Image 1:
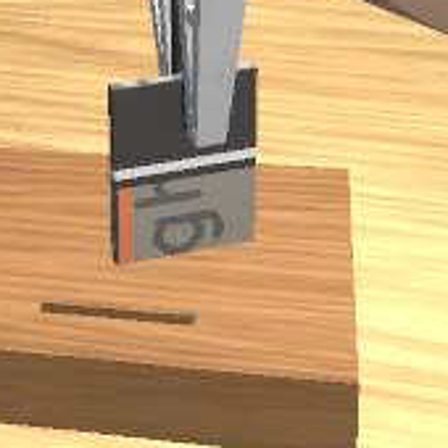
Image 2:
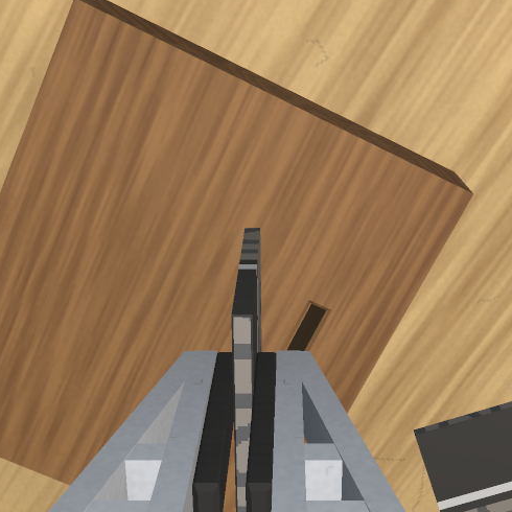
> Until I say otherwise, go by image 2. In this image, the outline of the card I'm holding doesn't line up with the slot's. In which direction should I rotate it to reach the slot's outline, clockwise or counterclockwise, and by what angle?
Clockwise, 26°.
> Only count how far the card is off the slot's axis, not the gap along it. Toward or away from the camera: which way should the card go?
Away from the camera
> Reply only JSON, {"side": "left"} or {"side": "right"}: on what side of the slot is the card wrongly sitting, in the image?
{"side": "left"}
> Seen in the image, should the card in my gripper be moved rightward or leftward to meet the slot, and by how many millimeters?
Rightward, 5 mm
